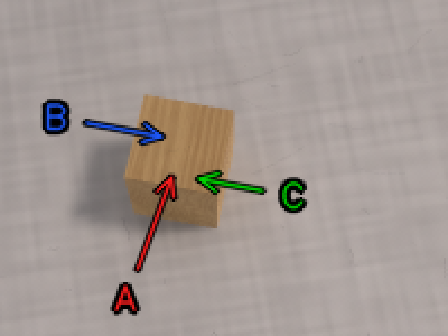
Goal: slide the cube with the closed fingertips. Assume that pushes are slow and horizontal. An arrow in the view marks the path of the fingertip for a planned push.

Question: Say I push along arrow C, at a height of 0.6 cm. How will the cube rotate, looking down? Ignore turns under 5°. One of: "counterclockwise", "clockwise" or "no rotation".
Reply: no rotation
